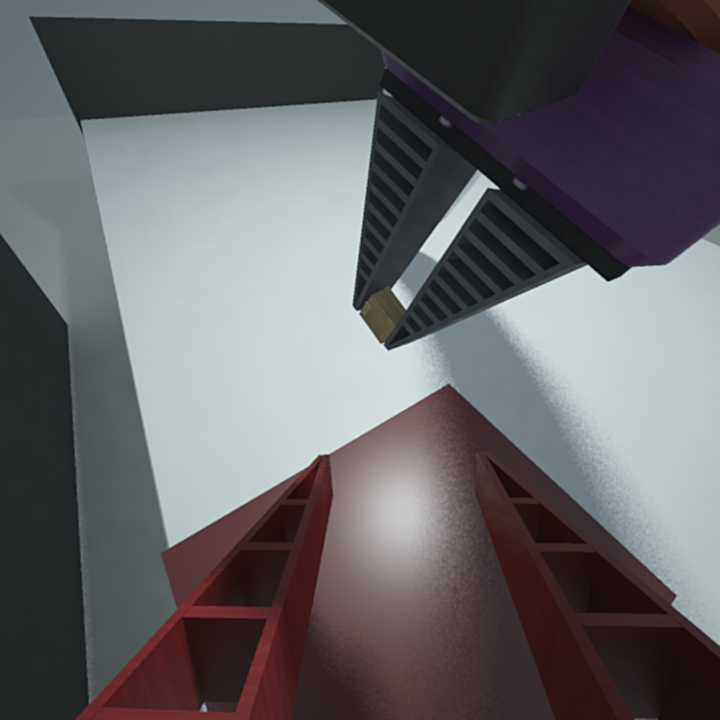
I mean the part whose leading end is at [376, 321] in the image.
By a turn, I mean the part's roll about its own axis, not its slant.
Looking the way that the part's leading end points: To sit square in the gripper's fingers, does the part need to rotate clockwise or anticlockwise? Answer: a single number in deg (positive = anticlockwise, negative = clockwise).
-12.5
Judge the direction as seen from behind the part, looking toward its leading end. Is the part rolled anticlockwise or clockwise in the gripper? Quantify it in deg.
anticlockwise, 12.5°
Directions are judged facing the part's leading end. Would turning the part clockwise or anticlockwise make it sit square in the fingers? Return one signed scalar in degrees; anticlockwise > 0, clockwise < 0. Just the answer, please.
12.5
